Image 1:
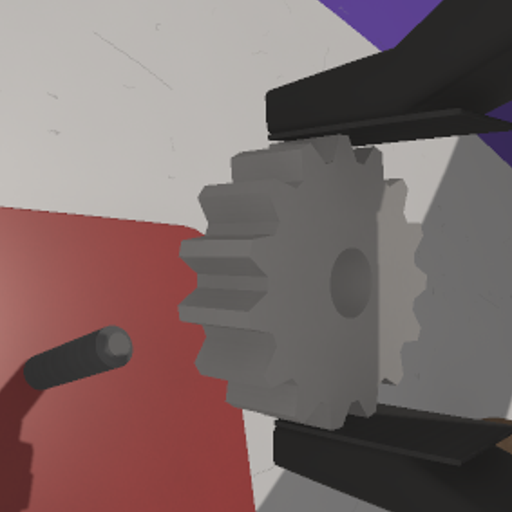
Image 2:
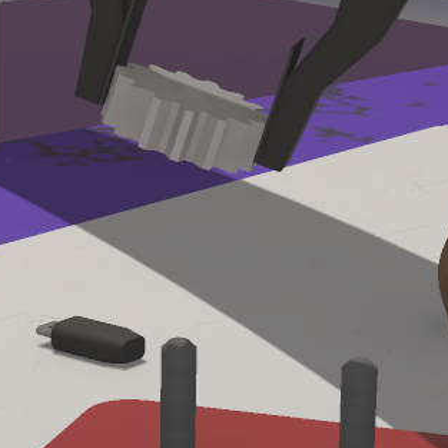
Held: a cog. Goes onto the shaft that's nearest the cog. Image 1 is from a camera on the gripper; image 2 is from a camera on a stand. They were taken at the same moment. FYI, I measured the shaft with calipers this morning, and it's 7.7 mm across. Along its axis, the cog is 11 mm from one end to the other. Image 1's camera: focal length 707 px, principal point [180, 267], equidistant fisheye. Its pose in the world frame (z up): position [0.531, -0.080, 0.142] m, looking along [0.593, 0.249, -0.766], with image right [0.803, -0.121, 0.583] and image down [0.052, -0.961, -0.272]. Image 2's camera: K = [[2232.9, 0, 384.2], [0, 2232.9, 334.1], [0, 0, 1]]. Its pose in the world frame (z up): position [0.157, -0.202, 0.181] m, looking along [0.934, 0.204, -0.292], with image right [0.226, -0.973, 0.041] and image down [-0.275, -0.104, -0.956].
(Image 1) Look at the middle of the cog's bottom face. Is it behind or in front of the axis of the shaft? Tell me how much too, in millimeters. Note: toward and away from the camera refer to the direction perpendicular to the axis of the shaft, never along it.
3.3 mm in front

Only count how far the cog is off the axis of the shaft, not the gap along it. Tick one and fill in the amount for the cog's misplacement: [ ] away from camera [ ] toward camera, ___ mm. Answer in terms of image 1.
Toward camera, 3.3 mm

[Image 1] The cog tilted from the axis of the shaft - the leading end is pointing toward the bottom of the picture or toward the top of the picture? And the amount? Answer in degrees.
17 degrees up

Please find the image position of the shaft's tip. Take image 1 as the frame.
[119, 344]

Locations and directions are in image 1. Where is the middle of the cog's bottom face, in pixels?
[282, 280]

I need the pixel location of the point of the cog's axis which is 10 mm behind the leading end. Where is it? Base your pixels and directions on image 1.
[346, 282]

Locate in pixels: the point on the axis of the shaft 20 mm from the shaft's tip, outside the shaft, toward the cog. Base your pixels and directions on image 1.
[186, 320]

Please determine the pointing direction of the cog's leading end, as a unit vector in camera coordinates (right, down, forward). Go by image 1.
[-0.64, -0.02, 0.77]

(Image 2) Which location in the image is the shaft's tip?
[179, 340]

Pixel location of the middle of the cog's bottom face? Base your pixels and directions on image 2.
[178, 141]

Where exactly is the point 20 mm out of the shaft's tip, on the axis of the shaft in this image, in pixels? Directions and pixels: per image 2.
[180, 250]

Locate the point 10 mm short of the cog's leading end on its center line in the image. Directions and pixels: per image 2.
[193, 96]

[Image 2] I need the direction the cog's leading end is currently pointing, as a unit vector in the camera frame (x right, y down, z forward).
[-0.33, 0.90, 0.28]

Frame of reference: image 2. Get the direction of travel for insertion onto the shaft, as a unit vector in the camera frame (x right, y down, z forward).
[-0.04, 0.96, 0.29]

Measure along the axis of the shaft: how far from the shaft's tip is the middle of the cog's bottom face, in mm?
44.4 mm

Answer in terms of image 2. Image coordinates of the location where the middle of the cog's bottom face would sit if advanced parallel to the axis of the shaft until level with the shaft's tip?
[175, 344]

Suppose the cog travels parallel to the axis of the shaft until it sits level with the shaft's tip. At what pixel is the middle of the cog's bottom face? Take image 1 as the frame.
[102, 346]
